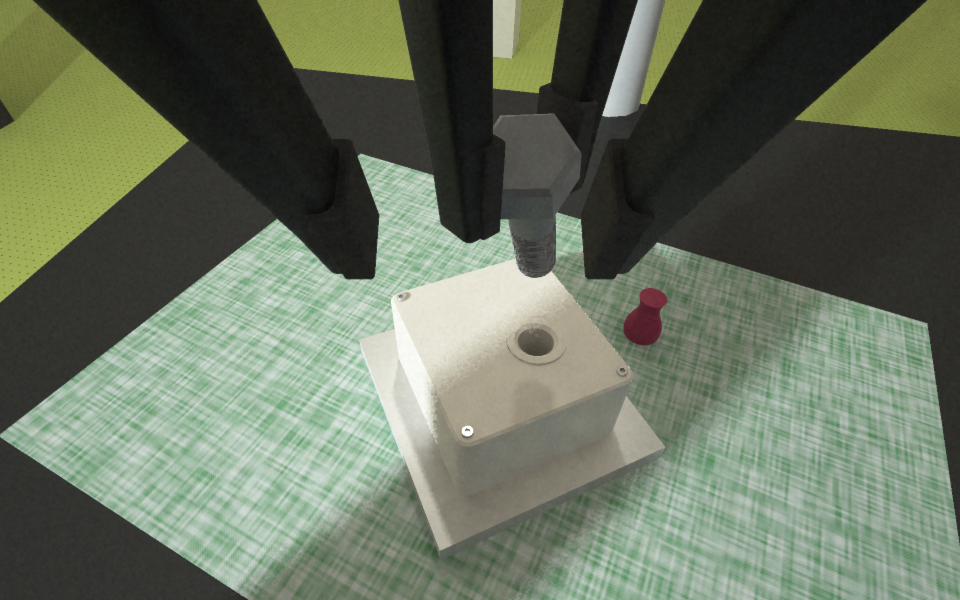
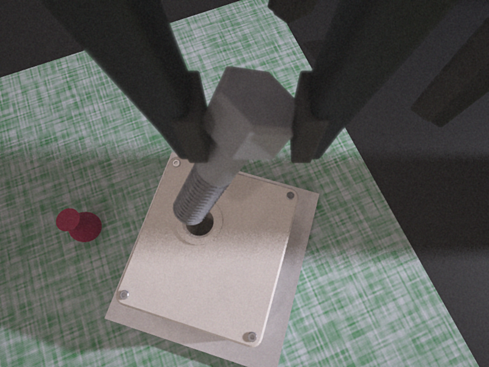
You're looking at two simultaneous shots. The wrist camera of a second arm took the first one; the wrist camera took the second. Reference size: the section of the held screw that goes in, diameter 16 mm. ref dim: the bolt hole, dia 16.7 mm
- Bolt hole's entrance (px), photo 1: (536, 339)
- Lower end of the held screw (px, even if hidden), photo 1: (535, 259)
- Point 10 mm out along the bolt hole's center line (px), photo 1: (538, 324)
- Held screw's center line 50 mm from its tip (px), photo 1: (529, 198)
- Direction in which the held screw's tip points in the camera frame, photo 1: [0.14, 0.30, 0.94]
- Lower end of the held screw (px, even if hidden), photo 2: (189, 209)
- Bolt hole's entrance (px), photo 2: (199, 221)
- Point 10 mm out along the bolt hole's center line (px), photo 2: (196, 217)
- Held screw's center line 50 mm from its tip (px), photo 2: (229, 146)
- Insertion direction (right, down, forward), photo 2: [0.00, 0.33, 0.95]
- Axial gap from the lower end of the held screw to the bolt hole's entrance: 46 mm
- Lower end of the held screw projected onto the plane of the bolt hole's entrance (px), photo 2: (202, 228)
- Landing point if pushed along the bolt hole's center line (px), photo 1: (526, 336)

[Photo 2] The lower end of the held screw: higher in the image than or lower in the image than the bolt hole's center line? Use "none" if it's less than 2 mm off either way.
Lower

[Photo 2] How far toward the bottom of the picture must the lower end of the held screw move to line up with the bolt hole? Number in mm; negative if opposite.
-4

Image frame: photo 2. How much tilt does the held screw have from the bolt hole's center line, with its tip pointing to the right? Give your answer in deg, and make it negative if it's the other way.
-24

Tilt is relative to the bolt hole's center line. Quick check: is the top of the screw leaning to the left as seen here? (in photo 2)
No.

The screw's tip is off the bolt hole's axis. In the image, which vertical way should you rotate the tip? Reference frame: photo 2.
Up

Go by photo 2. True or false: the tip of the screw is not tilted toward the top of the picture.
True
